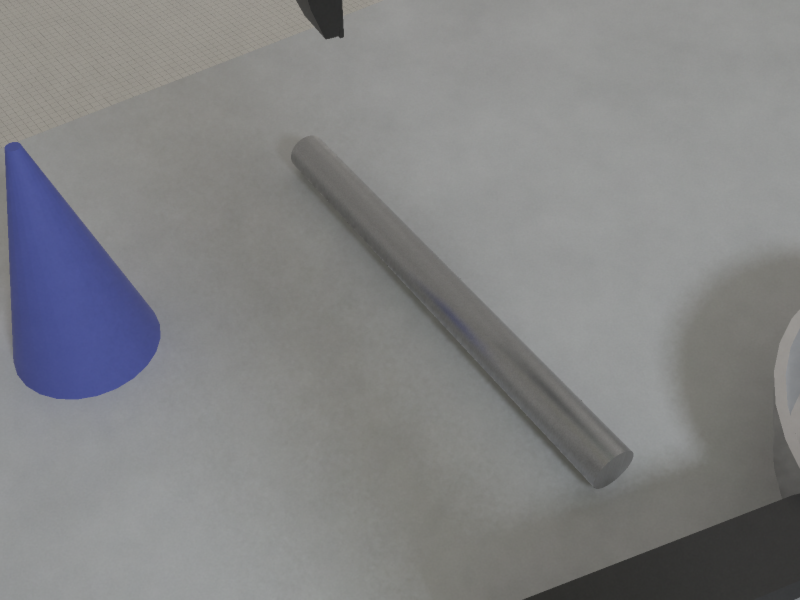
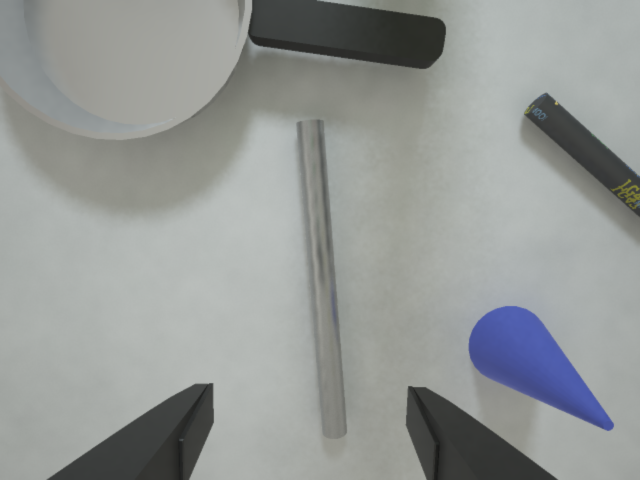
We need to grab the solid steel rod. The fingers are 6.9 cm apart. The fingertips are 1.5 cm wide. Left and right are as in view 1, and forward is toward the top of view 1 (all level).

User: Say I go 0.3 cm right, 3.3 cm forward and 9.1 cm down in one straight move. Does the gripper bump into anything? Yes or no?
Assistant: No
